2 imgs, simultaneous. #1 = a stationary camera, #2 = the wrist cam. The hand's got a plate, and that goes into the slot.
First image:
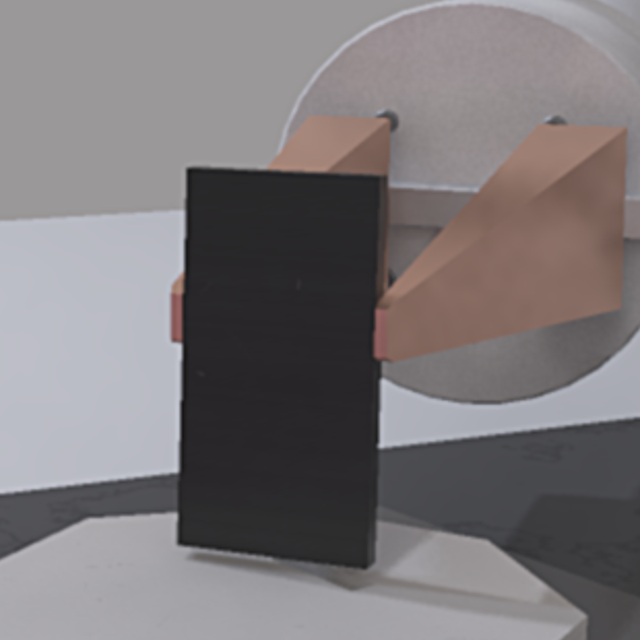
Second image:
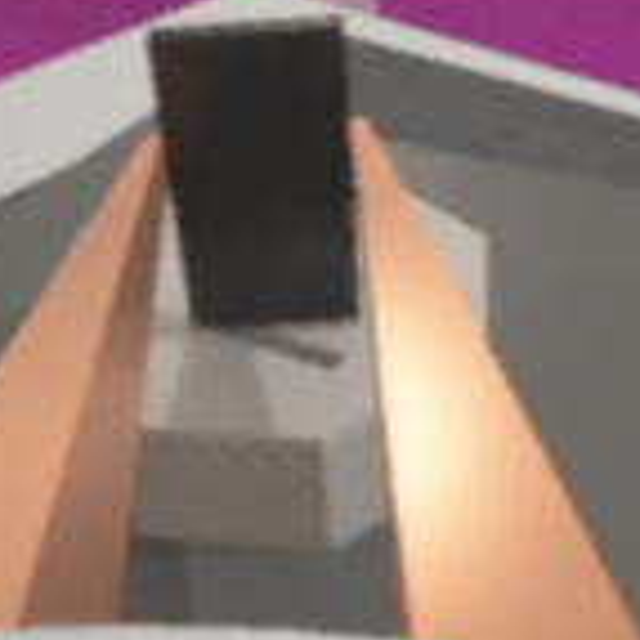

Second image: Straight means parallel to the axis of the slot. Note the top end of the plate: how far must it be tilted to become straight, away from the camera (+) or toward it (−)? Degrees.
5°

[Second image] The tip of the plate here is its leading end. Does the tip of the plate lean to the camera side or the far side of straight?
It leans to the far side, by 5°.

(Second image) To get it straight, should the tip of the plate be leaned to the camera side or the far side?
Lean it 5° to the camera side.

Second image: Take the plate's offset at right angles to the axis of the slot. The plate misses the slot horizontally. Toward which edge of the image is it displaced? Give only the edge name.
right

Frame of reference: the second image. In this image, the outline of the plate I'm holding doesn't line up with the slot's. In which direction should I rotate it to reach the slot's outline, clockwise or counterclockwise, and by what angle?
Clockwise, 32°.

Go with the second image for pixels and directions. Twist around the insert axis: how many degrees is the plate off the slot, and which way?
32°, counterclockwise

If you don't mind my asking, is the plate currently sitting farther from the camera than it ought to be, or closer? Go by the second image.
farther
